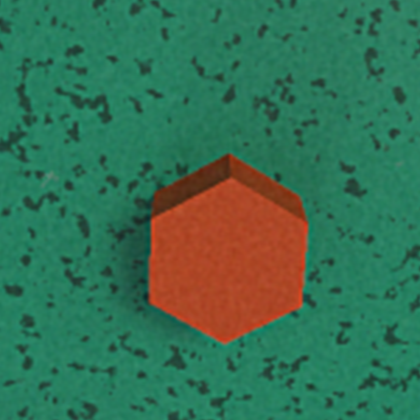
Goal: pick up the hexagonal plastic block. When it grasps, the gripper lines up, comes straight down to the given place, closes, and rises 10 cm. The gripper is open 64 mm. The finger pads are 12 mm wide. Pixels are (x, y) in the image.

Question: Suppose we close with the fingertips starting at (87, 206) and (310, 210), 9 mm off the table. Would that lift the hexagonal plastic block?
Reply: Yes
